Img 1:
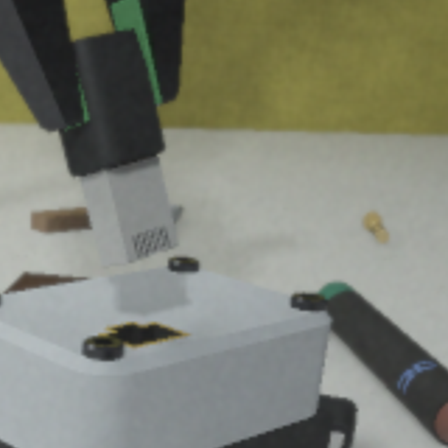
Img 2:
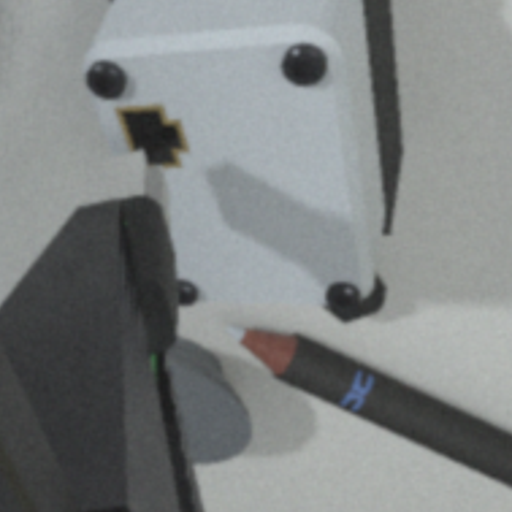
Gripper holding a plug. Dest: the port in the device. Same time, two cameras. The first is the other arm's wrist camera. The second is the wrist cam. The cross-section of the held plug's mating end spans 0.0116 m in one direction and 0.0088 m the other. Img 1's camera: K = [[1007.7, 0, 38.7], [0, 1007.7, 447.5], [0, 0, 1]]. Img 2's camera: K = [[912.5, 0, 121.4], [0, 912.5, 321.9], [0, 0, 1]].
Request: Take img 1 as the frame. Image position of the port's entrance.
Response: (144, 334)
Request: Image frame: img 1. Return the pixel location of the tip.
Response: (140, 256)
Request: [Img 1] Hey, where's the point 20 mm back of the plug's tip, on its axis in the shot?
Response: (111, 133)
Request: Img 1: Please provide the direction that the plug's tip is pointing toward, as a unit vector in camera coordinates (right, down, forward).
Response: [0.26, 0.94, 0.24]
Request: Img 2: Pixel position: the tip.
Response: (132, 184)
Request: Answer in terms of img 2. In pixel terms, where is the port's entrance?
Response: (149, 138)
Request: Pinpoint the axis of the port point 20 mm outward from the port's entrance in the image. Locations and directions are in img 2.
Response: (116, 219)
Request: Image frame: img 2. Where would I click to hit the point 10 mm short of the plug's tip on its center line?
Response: (132, 218)
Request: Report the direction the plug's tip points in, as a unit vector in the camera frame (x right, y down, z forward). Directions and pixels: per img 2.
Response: [0.01, -0.65, 0.76]
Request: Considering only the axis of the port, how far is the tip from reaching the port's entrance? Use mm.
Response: 13.2 mm
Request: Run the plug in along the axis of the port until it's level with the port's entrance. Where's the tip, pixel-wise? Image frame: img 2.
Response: (153, 131)
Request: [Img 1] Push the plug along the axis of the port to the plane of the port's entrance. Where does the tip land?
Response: (134, 334)
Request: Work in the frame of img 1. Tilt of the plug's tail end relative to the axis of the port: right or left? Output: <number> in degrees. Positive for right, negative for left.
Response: -19
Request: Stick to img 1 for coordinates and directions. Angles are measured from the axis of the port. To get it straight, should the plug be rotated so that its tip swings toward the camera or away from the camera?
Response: Away from the camera
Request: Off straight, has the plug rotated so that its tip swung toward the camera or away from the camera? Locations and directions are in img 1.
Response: Toward the camera
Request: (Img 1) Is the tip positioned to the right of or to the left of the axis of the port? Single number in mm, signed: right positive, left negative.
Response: -1.8
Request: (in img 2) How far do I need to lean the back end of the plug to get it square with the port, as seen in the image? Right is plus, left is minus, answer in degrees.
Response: -11°
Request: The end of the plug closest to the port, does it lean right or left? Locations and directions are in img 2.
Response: It leans left.
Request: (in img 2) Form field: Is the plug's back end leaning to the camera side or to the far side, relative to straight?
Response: The back end leans 17° to the camera side.
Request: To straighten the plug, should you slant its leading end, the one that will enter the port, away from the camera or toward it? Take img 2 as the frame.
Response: toward
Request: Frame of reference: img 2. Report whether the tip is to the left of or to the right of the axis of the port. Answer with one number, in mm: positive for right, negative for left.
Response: 0.2
